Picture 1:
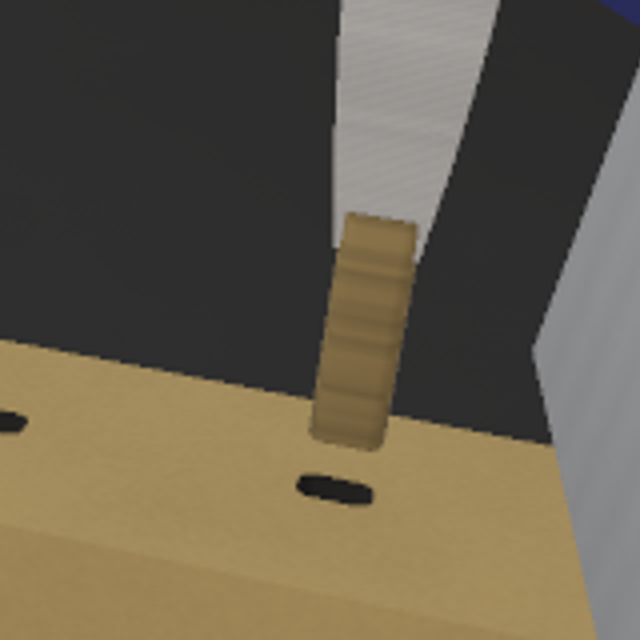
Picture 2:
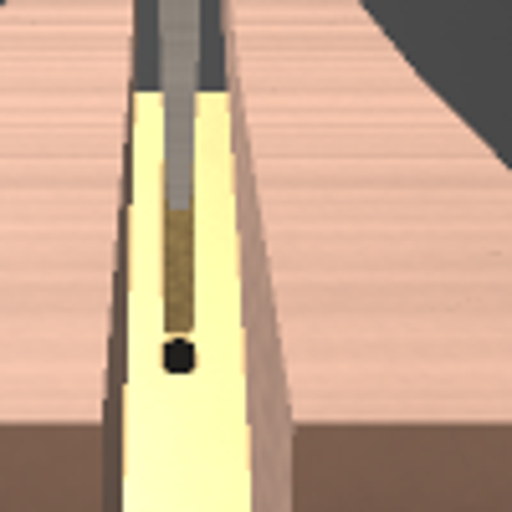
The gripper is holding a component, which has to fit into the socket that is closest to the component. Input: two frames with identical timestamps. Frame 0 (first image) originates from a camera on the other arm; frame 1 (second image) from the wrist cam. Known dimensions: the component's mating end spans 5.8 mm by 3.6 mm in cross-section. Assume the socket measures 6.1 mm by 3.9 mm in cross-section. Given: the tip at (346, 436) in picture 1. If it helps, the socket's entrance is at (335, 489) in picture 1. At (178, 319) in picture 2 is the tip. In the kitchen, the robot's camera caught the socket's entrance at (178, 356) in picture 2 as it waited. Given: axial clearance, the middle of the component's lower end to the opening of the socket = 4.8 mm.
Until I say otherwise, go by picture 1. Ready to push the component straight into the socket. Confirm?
Yes. It's lined up and straight, so push it straight in.
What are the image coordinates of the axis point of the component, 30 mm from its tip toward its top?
(409, 64)
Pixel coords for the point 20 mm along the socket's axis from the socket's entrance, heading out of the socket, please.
(375, 256)
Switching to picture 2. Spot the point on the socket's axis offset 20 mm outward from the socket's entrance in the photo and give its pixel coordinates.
(178, 197)
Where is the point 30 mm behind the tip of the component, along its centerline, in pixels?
(179, 75)
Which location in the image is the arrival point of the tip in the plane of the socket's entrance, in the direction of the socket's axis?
(178, 357)
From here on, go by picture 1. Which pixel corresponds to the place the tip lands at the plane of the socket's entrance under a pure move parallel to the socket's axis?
(337, 490)
